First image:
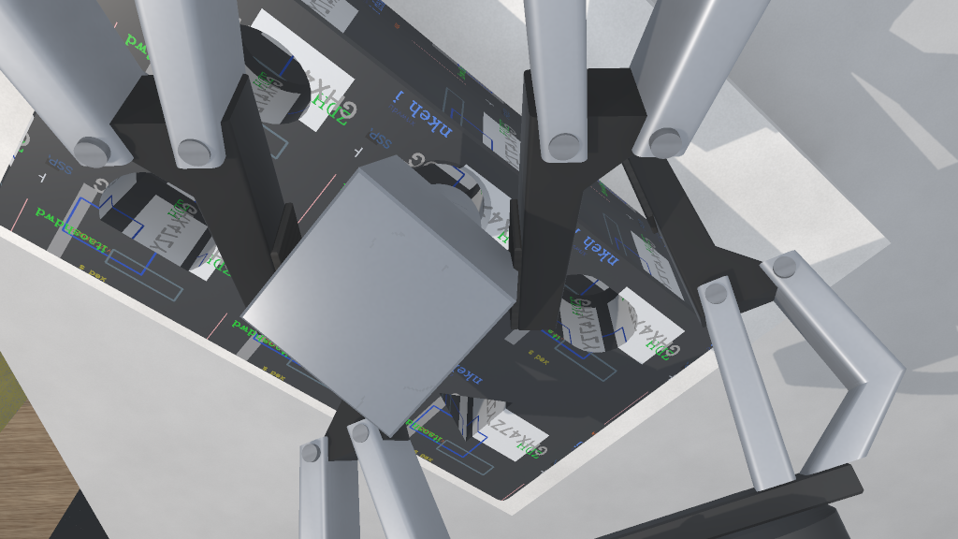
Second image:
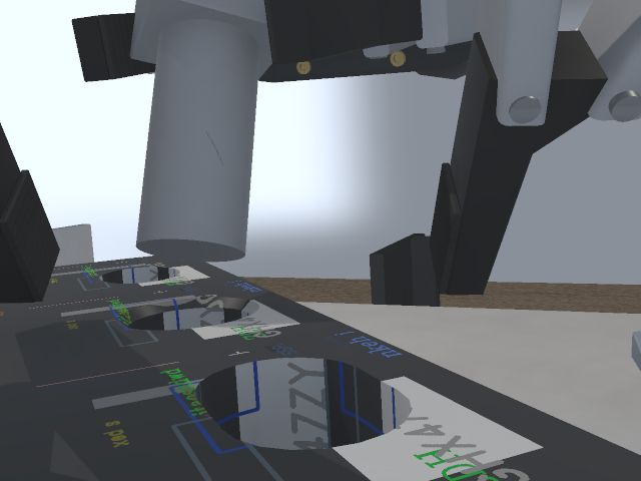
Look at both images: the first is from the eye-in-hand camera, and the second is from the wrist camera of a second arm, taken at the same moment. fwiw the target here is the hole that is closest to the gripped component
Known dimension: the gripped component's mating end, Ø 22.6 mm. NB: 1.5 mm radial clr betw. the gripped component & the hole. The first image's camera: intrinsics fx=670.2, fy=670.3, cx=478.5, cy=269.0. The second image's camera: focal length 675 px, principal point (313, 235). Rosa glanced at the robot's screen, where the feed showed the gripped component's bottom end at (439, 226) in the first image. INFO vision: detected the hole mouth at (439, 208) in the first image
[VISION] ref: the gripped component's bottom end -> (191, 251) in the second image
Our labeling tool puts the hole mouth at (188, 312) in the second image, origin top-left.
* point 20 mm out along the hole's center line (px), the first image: (434, 245)
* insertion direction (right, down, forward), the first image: [0.01, -0.56, 0.83]
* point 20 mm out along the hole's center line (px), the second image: (181, 217)
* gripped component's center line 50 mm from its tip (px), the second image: (211, 35)
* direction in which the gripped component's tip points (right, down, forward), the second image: [-0.05, 0.97, -0.23]
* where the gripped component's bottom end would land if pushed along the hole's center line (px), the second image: (196, 310)
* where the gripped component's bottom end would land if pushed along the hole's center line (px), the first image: (442, 203)
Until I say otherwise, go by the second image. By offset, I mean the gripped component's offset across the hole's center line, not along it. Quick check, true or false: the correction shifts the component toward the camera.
True
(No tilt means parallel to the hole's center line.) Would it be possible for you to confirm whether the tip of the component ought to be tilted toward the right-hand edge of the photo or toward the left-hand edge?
It ought to be tilted toward the right-hand edge.
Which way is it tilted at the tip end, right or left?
left
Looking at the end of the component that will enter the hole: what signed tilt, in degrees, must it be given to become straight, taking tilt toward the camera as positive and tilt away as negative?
-18.4°
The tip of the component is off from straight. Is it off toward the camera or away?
toward
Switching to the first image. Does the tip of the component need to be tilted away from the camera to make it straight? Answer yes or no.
no
